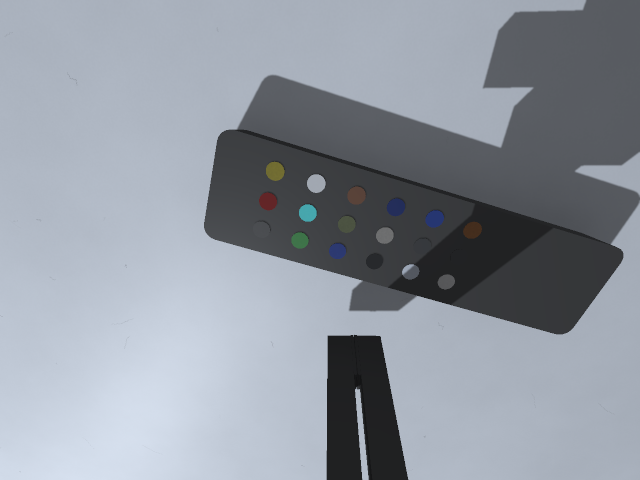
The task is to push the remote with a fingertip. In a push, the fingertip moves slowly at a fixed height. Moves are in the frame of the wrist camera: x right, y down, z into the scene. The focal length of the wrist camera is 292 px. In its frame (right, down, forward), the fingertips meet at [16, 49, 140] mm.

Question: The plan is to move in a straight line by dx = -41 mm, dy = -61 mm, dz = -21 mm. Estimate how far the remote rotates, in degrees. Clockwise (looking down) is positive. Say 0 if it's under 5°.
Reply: 14

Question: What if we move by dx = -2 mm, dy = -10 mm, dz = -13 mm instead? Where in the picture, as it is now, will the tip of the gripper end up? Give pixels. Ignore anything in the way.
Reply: [352, 330]

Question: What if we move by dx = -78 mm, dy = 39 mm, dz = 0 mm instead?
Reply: [191, 423]

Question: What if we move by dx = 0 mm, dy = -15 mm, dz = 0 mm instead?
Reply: [353, 310]

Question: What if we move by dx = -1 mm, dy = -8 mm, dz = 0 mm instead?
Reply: [350, 325]
